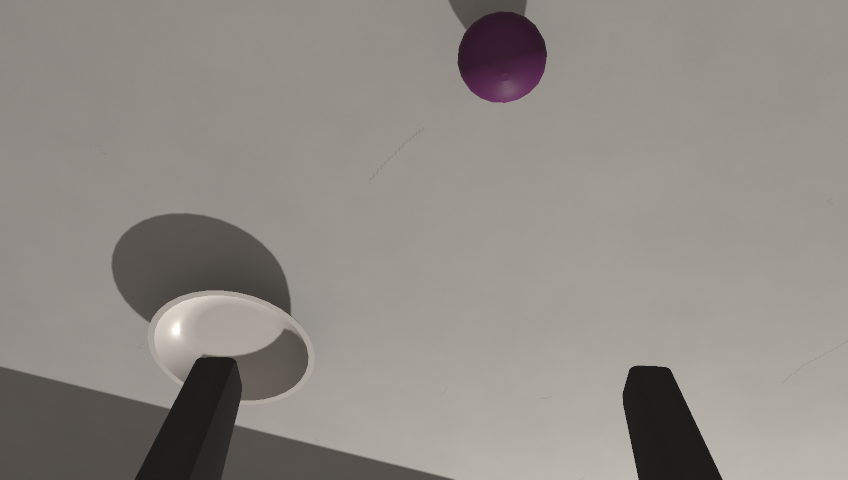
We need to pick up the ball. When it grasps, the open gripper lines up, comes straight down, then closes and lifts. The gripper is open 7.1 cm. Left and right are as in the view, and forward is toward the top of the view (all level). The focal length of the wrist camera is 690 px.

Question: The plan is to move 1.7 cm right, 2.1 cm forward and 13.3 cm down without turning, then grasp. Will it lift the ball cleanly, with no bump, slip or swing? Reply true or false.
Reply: false

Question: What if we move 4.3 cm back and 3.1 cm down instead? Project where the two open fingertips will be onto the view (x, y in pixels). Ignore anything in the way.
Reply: (295, 390) and (570, 396)

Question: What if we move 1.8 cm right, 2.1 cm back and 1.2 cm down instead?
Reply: (349, 397) and (677, 404)
